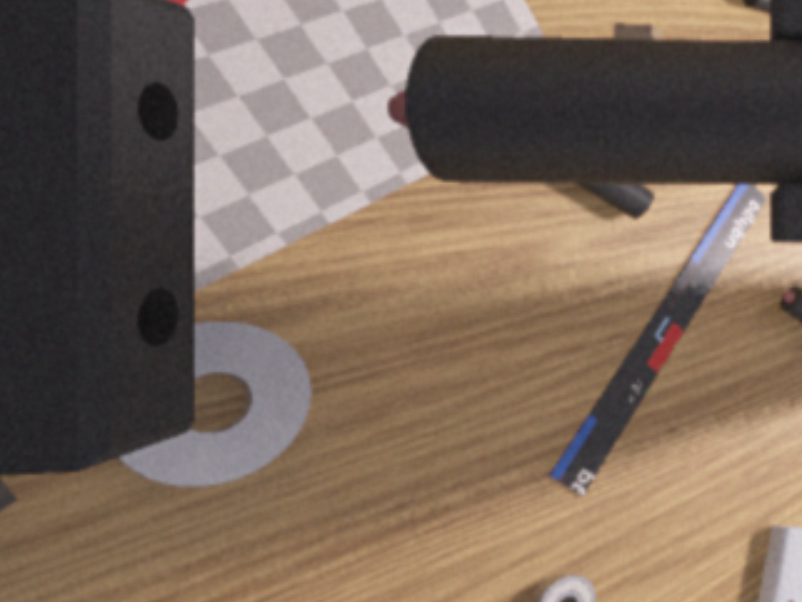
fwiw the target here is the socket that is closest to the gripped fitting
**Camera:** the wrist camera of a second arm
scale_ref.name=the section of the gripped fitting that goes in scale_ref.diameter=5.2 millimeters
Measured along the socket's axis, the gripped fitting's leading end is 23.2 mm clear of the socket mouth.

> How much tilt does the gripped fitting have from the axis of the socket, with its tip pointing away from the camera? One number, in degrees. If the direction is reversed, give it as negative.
8
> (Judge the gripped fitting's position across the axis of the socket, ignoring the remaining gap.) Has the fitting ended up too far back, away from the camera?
No
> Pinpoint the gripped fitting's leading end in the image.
(394,108)
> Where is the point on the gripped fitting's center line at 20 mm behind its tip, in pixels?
(601,111)
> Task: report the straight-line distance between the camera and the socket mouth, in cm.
11.8 cm
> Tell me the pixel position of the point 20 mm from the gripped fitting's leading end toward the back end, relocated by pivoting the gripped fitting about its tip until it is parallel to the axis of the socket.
(609,113)
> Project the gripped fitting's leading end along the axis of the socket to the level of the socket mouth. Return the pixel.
(118,102)
